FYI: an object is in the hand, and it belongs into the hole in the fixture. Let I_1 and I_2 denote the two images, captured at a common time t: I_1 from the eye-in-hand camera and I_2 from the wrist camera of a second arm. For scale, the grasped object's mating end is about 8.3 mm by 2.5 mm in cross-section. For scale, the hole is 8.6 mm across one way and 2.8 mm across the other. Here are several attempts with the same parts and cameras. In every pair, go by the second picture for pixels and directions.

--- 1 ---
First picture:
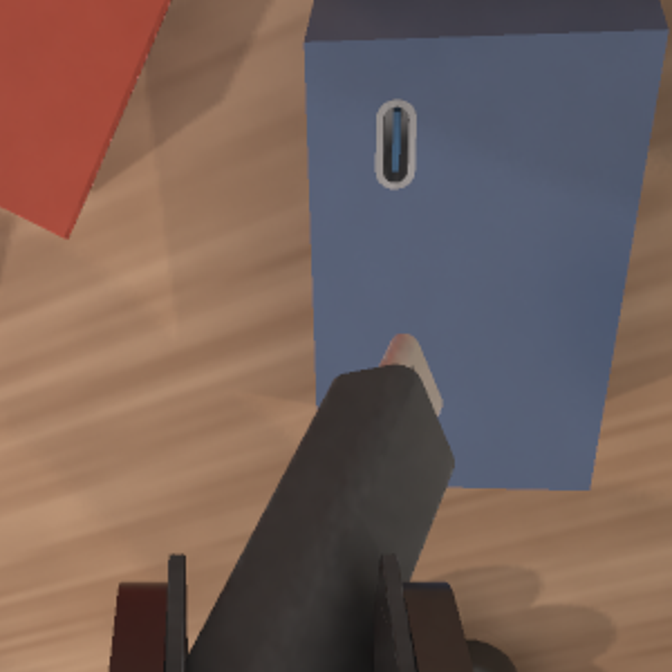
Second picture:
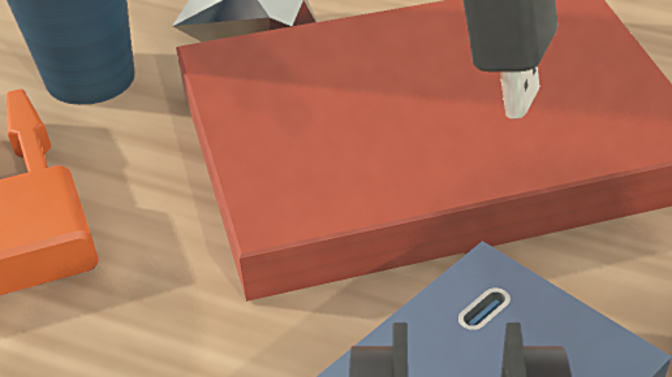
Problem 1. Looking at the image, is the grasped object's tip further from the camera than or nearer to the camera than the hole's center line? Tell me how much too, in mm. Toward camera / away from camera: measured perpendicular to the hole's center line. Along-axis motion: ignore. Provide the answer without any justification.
nearer, 3 mm
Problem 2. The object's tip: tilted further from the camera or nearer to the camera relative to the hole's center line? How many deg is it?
nearer, 7°
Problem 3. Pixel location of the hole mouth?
[484, 308]
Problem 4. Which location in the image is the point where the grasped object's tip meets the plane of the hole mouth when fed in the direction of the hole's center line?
[497, 323]
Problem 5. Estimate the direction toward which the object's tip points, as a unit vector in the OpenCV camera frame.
[0.19, 0.73, 0.65]

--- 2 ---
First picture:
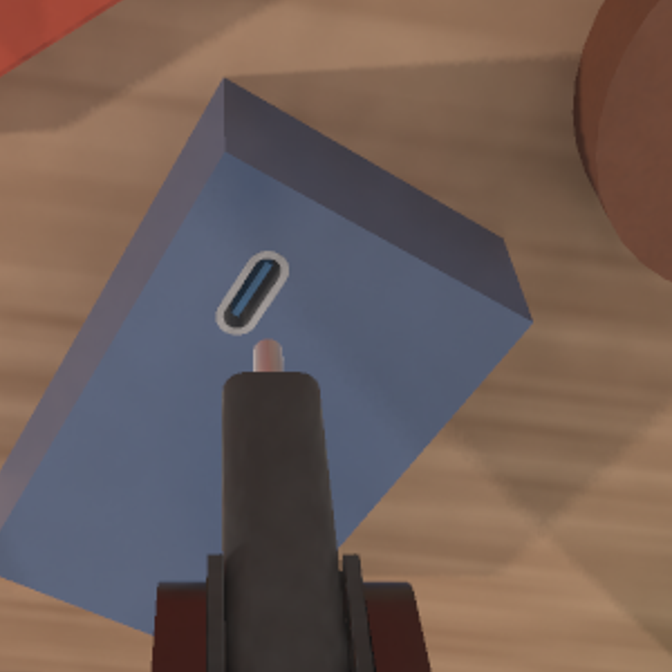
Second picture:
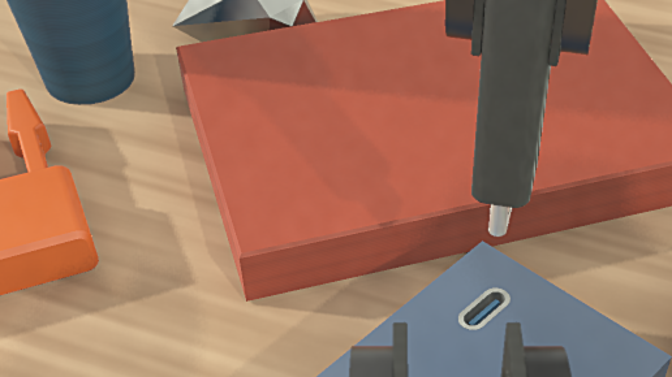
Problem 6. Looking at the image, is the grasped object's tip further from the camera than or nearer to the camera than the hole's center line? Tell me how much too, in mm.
further, 2 mm
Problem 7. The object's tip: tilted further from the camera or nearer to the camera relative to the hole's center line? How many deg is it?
0°
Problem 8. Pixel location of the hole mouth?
[484, 308]
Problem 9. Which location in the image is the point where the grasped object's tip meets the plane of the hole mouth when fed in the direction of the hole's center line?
[491, 300]
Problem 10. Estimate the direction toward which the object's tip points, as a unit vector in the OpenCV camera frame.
[0.00, 0.64, 0.77]

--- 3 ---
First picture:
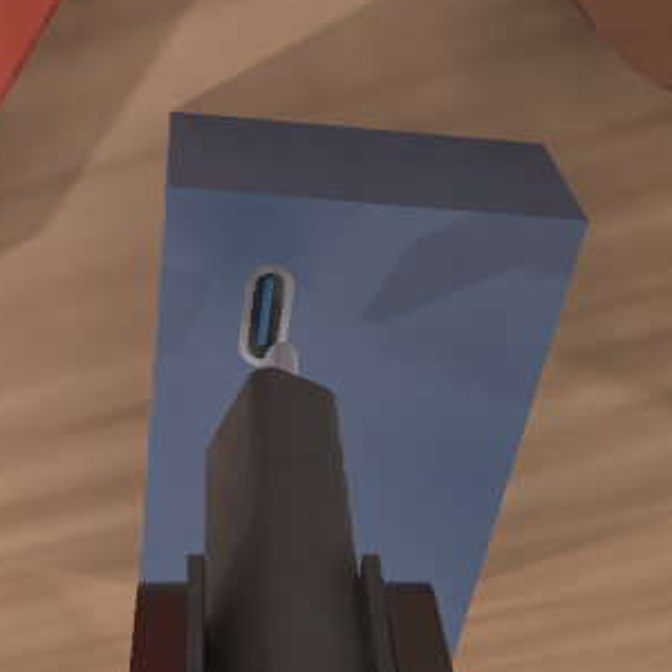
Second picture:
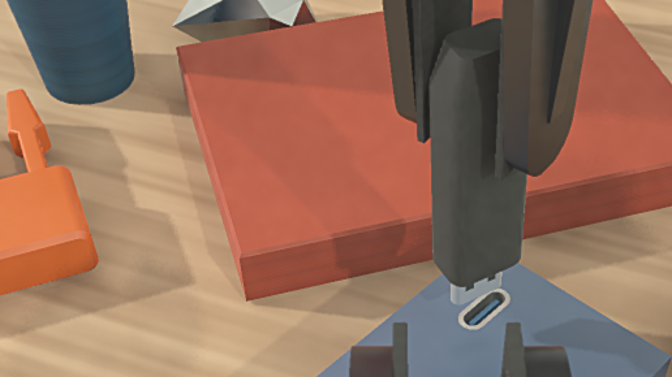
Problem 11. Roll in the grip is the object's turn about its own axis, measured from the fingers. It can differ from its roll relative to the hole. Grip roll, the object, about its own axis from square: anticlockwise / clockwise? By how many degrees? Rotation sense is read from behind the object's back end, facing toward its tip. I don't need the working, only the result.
clockwise, 25°
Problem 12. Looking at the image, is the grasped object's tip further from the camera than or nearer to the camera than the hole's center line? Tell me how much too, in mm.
nearer, 2 mm
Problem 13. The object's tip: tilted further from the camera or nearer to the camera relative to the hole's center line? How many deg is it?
further, 2°
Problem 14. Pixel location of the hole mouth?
[484, 308]
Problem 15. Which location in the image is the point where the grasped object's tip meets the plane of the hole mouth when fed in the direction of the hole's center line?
[473, 318]
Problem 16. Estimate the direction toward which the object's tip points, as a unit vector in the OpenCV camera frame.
[0.04, 0.62, 0.79]

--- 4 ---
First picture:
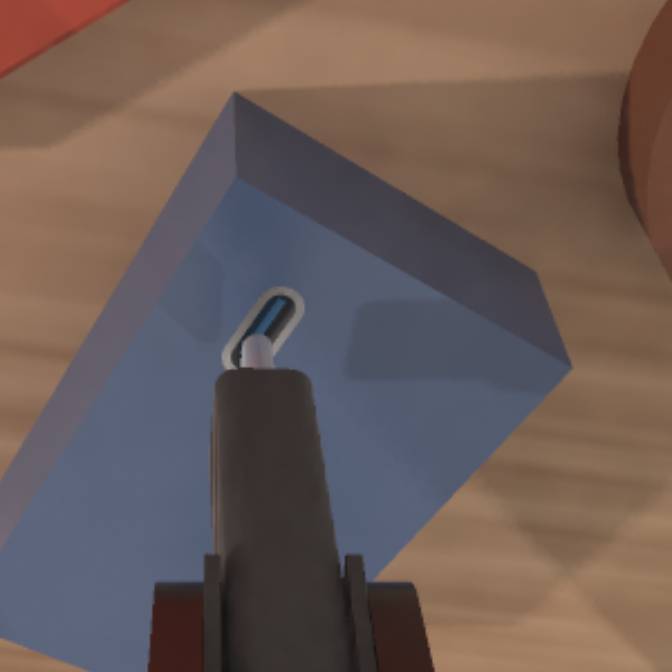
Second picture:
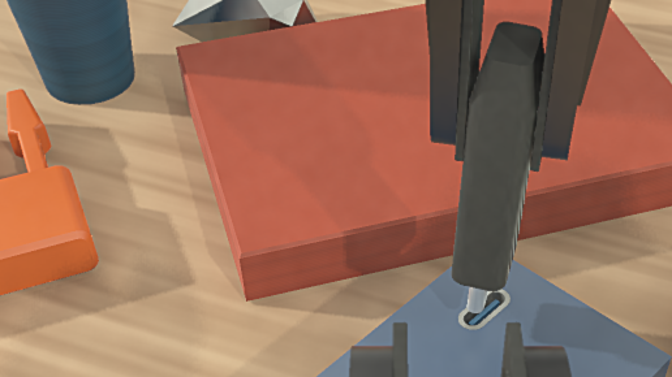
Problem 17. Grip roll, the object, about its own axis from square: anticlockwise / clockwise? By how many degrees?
clockwise, 3°
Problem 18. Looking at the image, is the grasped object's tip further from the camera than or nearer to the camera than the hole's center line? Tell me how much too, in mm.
nearer, 1 mm
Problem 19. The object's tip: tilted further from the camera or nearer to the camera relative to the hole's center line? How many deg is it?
further, 1°
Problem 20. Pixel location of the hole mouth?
[484, 308]
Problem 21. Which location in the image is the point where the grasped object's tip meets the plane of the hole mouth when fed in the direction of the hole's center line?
[477, 313]
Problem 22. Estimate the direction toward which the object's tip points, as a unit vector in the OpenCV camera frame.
[-0.03, 0.62, 0.78]

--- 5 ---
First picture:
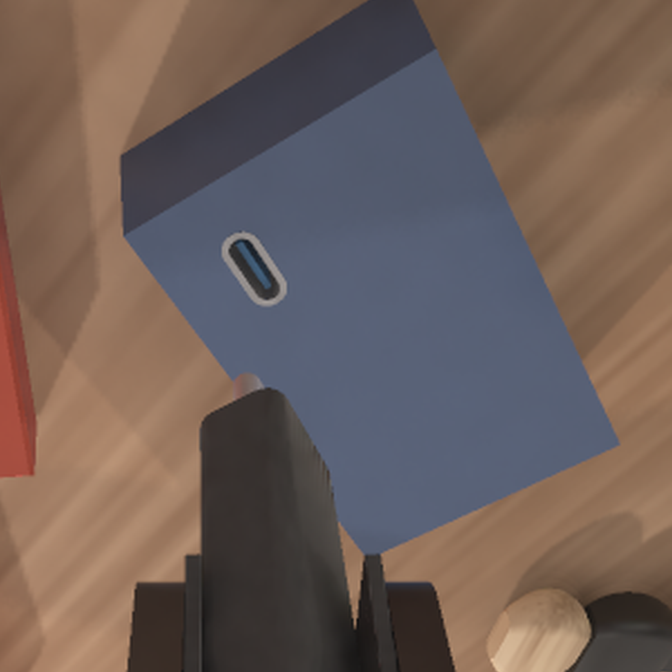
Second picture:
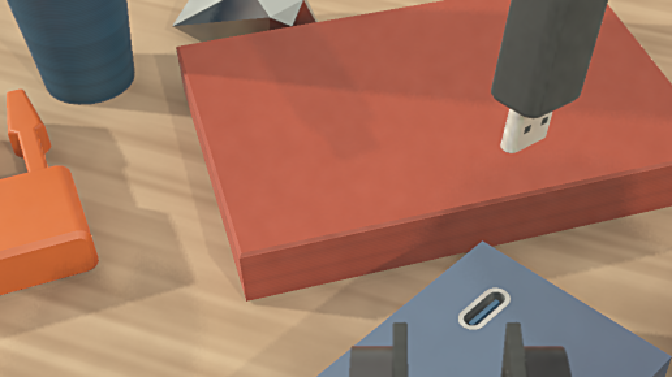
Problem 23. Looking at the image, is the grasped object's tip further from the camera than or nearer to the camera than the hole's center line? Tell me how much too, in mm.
further, 4 mm
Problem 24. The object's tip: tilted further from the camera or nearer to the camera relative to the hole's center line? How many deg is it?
nearer, 7°
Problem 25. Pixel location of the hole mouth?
[484, 308]
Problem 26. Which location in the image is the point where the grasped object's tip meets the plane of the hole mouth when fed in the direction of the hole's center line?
[505, 292]
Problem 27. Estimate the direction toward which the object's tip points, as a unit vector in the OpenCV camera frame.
[-0.14, 0.71, 0.69]

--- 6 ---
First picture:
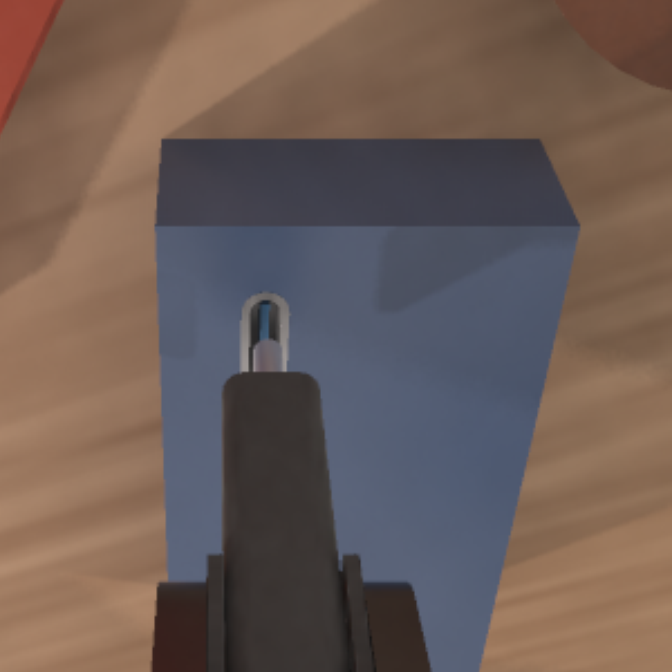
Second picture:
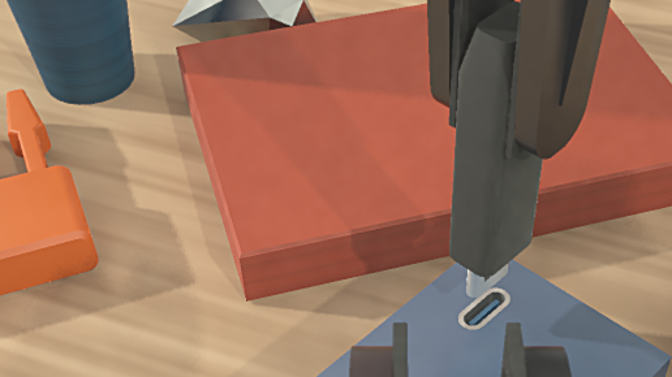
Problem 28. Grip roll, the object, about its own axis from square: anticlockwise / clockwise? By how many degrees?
0°
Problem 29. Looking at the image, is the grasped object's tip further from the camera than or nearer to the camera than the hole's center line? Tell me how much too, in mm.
0 mm
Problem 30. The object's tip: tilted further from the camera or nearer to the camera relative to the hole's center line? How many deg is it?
0°
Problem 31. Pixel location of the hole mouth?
[484, 308]
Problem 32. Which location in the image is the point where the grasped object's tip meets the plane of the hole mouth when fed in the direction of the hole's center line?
[484, 308]
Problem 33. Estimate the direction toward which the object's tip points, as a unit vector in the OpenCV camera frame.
[0.00, 0.64, 0.77]
